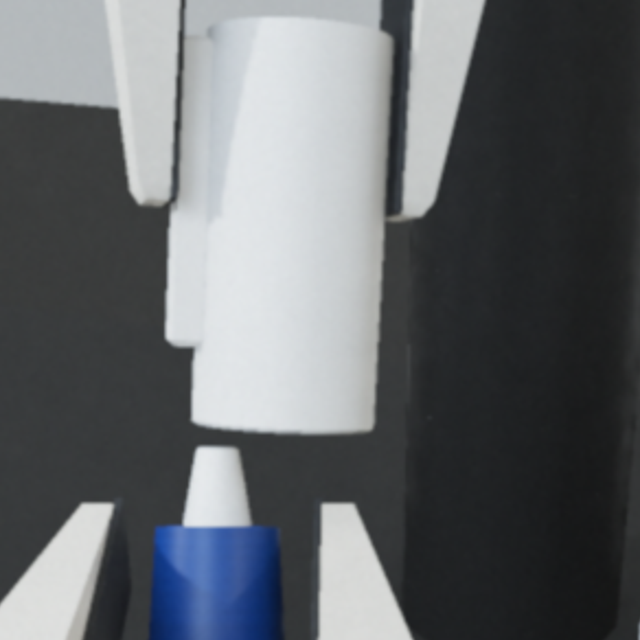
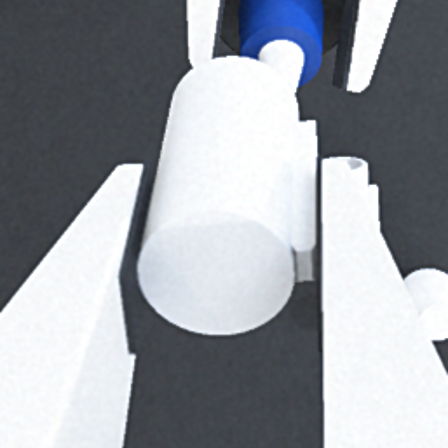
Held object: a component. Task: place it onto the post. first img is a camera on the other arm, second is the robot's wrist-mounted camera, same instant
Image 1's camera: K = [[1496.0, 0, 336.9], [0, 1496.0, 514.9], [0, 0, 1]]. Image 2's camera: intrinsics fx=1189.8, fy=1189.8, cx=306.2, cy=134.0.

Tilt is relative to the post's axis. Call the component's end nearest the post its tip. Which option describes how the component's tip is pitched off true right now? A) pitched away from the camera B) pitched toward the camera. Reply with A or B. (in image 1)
A
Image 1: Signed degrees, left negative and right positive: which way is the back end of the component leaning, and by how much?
+2°
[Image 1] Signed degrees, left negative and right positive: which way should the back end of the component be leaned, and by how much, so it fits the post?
-2°
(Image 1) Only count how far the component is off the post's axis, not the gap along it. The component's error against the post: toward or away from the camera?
Away
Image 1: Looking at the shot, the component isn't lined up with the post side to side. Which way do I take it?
Left
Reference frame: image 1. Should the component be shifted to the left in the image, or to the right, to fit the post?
It should be shifted to the left.
